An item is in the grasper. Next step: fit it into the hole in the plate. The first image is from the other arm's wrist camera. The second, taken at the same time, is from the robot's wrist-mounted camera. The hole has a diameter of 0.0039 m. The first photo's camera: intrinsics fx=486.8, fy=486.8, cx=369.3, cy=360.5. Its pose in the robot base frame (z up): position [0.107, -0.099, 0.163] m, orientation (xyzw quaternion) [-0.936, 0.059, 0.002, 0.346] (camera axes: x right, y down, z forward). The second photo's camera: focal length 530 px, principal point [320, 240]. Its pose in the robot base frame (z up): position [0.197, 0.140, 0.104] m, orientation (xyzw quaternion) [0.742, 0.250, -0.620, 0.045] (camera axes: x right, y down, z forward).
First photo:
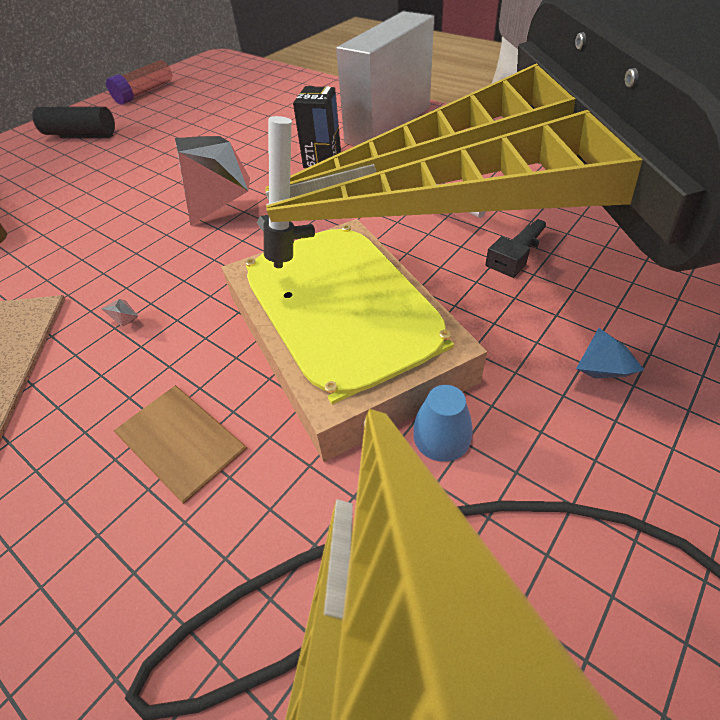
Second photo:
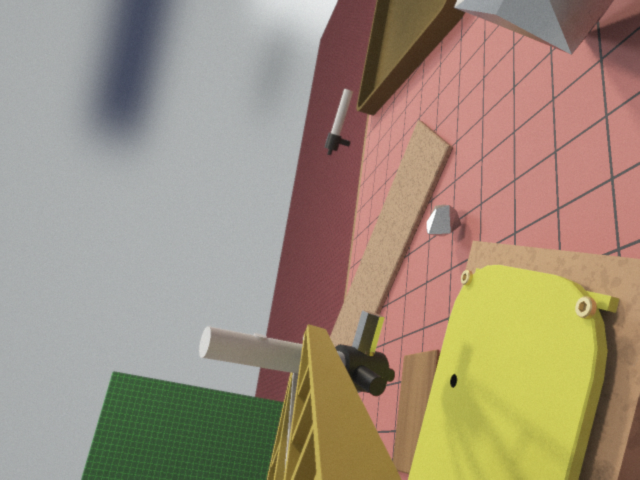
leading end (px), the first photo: [278, 266]
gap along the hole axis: 0.0179 m
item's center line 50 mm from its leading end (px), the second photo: [221, 344]
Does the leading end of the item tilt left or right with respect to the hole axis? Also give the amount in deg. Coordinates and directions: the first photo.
left, 12°
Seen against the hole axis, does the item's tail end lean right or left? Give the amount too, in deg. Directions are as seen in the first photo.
right, 12°
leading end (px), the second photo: [391, 375]
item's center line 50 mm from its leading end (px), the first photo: [280, 133]
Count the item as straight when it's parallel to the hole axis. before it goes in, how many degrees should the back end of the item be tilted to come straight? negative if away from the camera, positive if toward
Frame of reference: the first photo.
+5°
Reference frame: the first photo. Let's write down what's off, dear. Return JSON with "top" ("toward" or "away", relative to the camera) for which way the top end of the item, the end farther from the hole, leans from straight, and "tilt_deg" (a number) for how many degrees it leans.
{"top": "away", "tilt_deg": 5}
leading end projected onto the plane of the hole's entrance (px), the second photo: [448, 386]
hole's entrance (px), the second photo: [453, 380]
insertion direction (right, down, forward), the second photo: [0.94, 0.24, 0.23]
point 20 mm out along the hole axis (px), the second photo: [388, 367]
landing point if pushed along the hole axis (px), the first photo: [286, 299]
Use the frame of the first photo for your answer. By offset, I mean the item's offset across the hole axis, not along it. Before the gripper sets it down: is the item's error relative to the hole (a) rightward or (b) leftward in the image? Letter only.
b
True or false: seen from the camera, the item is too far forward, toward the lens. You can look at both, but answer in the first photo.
True
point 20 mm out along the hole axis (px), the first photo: [279, 257]
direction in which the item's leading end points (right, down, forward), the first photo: [-0.14, 0.74, 0.66]
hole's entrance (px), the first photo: [288, 295]
